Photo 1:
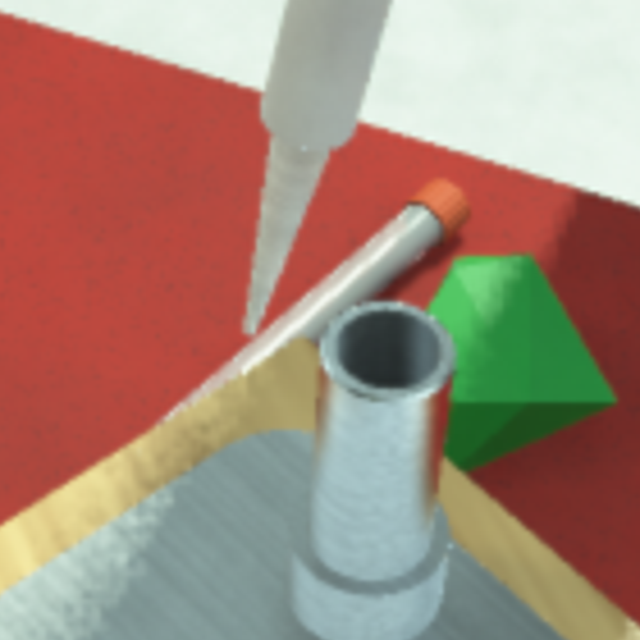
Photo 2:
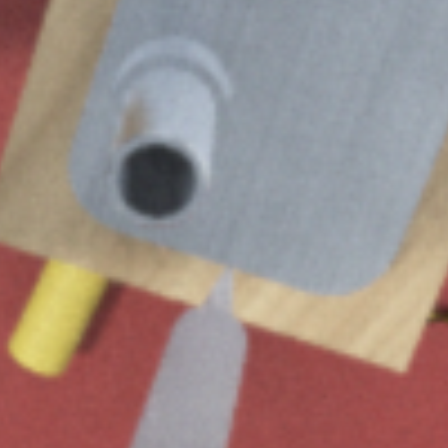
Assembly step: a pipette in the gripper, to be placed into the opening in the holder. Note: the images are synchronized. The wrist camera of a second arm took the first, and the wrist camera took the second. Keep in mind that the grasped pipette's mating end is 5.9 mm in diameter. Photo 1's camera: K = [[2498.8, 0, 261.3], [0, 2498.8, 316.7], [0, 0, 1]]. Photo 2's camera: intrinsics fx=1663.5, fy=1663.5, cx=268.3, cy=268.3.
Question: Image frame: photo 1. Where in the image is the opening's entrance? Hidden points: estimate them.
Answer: [388, 349]
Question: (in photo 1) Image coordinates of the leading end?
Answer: [250, 330]
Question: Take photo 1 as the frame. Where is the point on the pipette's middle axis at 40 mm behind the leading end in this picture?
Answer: [330, 34]
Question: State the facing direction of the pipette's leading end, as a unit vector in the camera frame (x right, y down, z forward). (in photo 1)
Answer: [-0.18, 0.64, 0.75]
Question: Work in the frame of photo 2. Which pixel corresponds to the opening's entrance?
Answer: [156, 181]
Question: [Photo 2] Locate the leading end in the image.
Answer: [227, 272]
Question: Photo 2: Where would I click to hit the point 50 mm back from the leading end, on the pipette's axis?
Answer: [192, 400]
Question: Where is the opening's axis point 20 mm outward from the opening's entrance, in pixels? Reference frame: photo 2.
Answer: [146, 237]
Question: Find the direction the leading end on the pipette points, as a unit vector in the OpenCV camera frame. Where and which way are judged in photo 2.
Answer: [0.05, -0.26, 0.96]
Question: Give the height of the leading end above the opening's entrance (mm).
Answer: 5.7 mm
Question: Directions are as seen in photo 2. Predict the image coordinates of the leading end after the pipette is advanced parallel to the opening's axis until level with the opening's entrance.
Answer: [228, 256]
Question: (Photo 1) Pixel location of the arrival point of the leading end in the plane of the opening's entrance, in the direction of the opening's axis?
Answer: [248, 368]
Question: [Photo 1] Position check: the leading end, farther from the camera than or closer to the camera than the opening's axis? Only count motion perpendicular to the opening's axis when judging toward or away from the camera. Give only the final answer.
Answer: Closer
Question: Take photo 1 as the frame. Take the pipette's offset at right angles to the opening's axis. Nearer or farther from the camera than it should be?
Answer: nearer
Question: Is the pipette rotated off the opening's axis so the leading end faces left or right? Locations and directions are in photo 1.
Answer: Left
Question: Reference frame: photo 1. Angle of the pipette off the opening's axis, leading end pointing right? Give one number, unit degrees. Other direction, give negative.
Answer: -8.4
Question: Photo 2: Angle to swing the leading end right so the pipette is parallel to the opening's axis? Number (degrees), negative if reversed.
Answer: -3.8
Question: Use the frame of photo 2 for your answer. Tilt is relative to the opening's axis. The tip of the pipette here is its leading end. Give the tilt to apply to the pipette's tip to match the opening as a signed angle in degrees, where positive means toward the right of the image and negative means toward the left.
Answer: -3.8°
